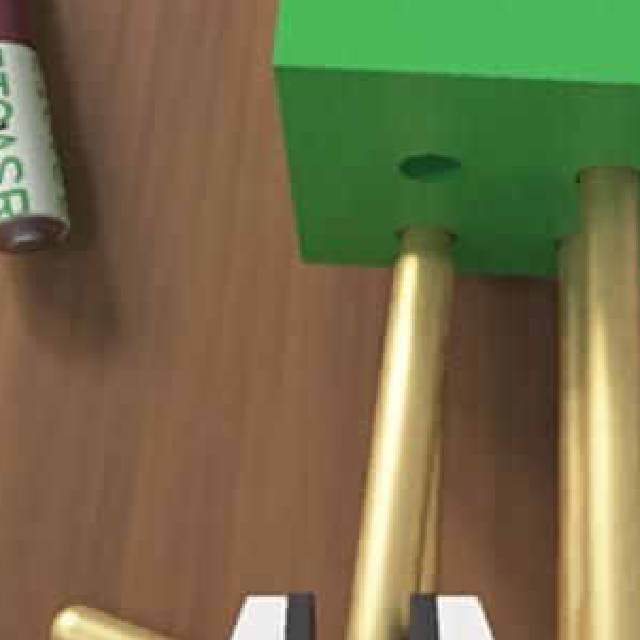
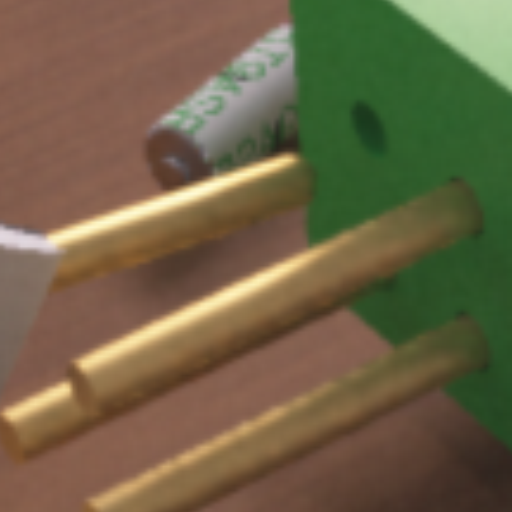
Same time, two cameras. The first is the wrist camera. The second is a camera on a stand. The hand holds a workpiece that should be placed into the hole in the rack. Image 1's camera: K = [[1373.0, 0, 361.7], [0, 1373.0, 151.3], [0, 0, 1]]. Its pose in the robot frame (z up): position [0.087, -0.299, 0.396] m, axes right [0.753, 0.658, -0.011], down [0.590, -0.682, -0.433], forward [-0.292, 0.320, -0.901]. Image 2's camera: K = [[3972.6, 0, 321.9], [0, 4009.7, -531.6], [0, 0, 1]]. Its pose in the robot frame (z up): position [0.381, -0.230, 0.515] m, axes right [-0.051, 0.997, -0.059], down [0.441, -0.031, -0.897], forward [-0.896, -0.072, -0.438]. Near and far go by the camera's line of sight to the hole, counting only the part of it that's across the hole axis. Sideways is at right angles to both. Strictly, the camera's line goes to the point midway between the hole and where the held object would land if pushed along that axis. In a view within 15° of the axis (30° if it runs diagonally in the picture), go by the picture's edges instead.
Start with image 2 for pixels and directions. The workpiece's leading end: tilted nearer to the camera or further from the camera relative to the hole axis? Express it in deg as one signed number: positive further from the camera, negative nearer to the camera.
0
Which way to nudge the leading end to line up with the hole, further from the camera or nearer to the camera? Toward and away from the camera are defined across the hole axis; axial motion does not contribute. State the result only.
nearer
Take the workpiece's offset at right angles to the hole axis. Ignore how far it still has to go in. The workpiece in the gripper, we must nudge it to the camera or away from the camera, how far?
To the camera, 2 mm.
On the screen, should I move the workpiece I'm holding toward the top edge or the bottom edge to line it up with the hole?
top
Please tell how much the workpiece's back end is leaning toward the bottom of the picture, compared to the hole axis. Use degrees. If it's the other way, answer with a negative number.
-6
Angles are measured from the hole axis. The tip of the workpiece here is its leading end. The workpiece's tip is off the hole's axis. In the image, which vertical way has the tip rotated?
Down
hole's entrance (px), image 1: x=432, y=169
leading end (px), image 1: x=427, y=248
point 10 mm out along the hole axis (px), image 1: x=427, y=272
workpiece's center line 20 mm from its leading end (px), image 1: x=401, y=465
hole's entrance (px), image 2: x=369, y=129
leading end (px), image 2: x=313, y=174
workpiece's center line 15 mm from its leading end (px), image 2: x=180, y=219
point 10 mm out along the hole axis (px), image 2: x=286, y=168
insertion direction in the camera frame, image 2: [0.82, -0.29, 0.49]
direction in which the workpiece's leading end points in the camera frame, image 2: [0.86, -0.21, 0.47]
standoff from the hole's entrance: 7 mm
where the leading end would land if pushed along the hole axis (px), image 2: x=370, y=148
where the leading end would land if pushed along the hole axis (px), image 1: x=430, y=179
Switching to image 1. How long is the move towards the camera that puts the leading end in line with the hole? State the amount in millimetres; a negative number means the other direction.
2
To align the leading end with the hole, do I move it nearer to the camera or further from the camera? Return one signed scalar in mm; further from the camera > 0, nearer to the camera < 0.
-2
